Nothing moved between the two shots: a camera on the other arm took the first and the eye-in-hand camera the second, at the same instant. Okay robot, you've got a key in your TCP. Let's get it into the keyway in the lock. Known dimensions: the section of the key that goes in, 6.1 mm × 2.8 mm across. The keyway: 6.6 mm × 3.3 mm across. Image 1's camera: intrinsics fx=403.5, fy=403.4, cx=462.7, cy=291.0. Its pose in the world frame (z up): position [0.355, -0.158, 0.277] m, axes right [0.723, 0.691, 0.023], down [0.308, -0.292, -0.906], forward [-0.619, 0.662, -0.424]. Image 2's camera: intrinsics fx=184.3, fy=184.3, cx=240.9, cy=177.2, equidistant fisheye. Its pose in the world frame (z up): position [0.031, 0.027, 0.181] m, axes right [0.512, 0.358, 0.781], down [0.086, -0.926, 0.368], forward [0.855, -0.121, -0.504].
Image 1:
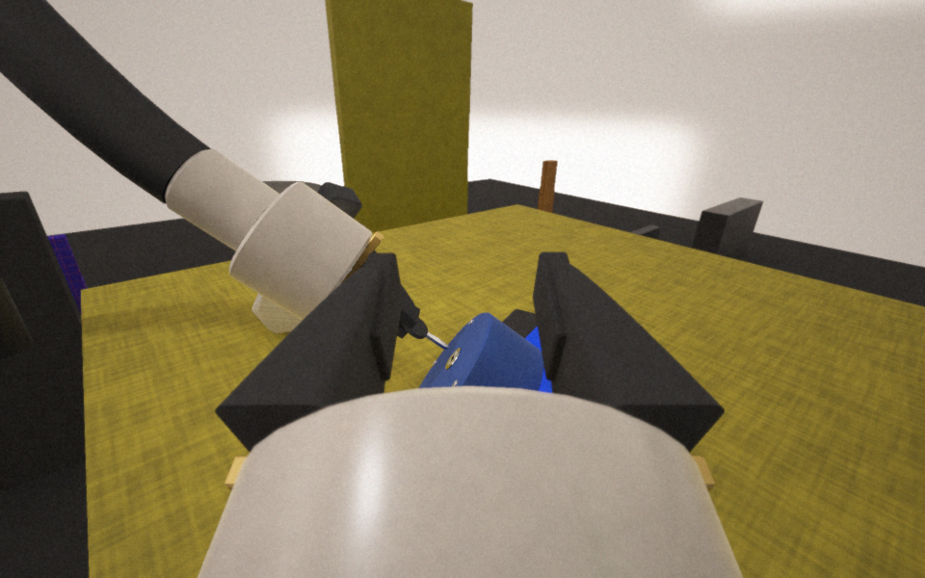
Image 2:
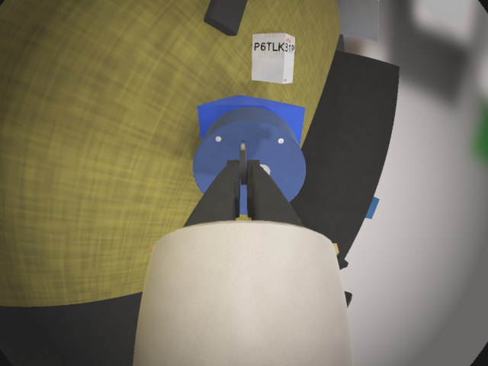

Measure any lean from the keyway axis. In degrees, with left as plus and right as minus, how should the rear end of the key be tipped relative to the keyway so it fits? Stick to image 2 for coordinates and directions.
+4°

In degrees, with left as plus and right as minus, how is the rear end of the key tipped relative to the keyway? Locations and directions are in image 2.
-4°

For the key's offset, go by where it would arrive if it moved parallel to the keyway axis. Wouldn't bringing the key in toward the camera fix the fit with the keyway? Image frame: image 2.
No

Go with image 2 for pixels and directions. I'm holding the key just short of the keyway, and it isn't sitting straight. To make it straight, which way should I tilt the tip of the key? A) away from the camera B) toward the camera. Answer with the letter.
A

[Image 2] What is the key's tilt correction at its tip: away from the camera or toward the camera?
The tip needs 8° away from the camera.

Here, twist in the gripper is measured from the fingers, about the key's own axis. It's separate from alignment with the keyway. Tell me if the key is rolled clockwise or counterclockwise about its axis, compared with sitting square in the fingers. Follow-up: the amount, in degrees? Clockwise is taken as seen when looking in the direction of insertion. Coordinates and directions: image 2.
Unclear from this view: probably between 8° clockwise and 35° counterclockwise. I'd look again from closer, or from another side.

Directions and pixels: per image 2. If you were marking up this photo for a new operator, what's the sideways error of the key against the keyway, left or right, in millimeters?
Left, 16 mm

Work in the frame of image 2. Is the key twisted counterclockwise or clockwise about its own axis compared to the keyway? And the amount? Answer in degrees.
Unclear from this view: probably between 18° clockwise and 25° counterclockwise. I'd look again from closer, or from another side.
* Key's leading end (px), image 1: (447, 347)
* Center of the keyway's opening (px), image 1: (452, 358)
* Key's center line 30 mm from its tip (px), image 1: (417, 328)
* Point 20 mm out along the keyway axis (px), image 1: (430, 342)
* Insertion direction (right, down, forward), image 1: [0.80, 0.58, 0.14]
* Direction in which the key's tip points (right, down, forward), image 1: [0.77, 0.56, 0.29]
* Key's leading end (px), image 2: (243, 141)
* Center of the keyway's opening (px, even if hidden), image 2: (260, 172)
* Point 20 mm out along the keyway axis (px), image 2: (260, 186)
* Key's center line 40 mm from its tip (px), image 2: (243, 174)
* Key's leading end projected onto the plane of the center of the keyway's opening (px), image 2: (243, 140)
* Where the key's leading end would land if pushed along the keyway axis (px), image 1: (448, 348)
